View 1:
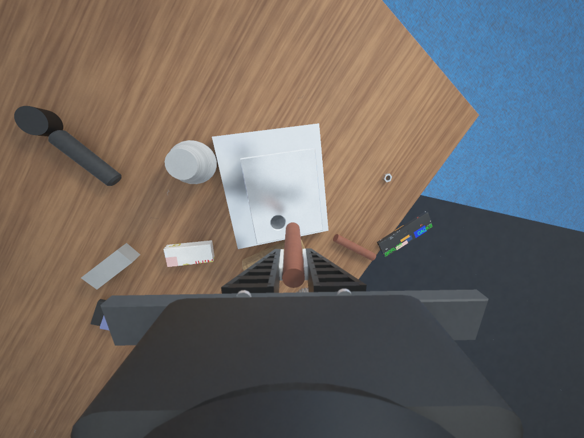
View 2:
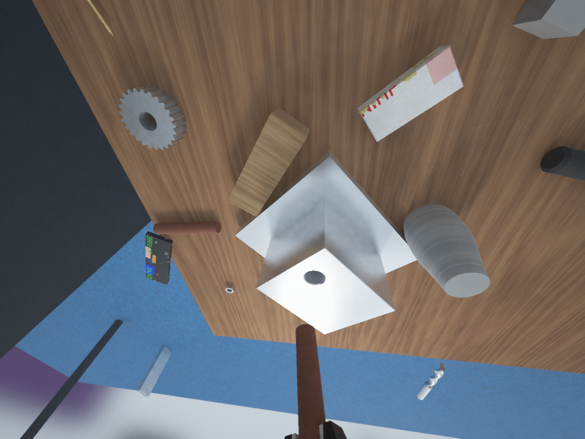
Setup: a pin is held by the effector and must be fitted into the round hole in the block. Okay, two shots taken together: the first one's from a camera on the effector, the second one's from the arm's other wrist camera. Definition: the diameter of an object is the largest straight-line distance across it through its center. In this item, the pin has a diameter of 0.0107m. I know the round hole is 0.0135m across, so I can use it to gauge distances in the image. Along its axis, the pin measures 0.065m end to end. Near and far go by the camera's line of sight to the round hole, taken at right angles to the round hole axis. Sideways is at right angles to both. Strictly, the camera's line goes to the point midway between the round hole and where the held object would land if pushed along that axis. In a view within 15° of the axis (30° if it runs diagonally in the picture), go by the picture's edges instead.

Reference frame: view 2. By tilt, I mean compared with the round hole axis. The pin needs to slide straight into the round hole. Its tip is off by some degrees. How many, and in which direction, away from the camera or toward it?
9 degrees, away from the camera.
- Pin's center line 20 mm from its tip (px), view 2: (308, 370)
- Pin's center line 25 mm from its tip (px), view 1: (292, 242)
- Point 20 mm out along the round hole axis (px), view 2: (313, 306)
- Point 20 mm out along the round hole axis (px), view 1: (281, 229)
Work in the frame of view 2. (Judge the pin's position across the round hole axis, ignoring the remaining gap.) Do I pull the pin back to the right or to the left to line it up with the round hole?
right
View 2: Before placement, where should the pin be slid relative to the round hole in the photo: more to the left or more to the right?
It should be slid more to the right.
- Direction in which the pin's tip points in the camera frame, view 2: [-0.01, -0.47, 0.88]
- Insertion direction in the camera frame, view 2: [0.12, -0.59, 0.80]
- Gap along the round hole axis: 30.3 mm
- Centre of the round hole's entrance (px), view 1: (278, 222)
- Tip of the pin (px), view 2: (305, 330)
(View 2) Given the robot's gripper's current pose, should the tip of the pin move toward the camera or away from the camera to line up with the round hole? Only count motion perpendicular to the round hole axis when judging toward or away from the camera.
Toward
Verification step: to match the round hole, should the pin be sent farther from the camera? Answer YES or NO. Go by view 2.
NO
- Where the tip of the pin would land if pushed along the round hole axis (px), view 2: (308, 284)
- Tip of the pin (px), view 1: (292, 228)
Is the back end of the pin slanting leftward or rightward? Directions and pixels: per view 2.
It slants rightward.
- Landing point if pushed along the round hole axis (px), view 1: (285, 218)
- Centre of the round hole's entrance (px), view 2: (314, 278)
